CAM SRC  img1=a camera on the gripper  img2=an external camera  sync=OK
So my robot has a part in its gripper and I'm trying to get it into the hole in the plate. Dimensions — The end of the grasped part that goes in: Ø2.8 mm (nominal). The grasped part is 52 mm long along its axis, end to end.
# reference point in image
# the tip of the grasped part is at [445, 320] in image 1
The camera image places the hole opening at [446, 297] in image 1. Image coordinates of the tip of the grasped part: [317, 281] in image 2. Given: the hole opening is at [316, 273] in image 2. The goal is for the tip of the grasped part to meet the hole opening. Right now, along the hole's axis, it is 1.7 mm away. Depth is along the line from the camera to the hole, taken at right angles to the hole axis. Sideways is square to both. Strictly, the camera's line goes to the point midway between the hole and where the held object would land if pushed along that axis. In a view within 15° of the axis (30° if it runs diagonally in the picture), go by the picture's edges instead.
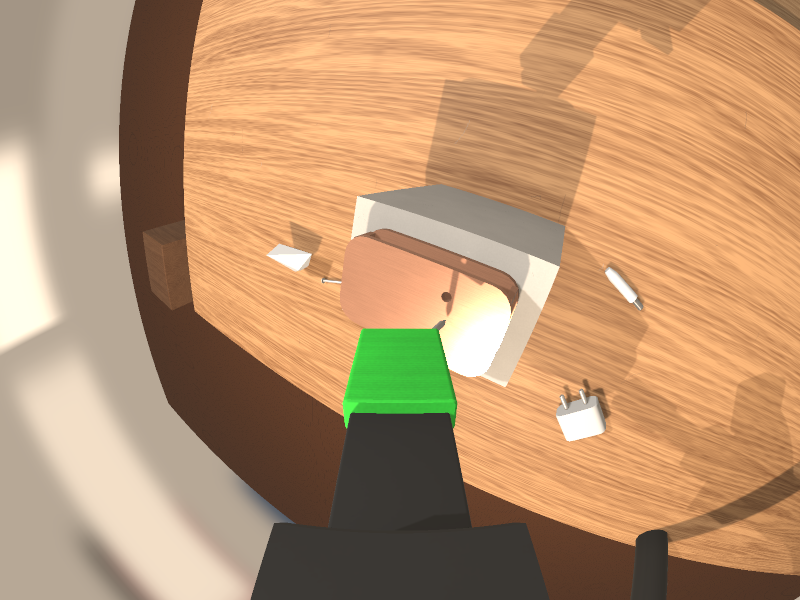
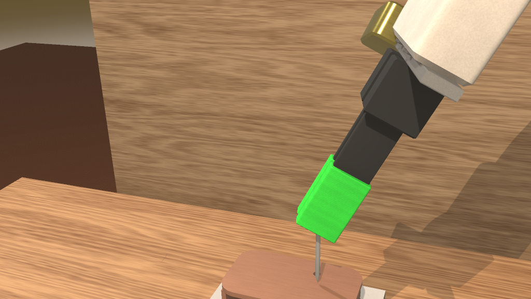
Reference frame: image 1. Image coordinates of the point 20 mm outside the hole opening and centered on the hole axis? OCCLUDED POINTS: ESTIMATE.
[427, 315]
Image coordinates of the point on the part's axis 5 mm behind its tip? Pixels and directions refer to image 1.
[441, 324]
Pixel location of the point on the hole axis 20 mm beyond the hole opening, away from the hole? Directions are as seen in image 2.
[317, 246]
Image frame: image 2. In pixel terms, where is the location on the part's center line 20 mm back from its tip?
[317, 252]
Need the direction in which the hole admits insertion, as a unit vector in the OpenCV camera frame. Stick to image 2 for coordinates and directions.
[0.03, 0.92, 0.39]
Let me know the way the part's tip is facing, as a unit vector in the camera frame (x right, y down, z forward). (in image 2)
[0.02, 0.94, 0.33]
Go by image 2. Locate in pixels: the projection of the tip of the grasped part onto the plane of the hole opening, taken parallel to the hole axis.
[317, 283]
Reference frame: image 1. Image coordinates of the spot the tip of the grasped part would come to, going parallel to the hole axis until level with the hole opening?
[446, 318]
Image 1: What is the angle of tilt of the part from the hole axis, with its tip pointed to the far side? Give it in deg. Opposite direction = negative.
+3
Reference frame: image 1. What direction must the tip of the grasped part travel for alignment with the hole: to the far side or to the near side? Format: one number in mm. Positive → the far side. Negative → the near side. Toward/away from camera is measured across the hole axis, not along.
-8
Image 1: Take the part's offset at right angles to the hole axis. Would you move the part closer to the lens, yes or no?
Yes
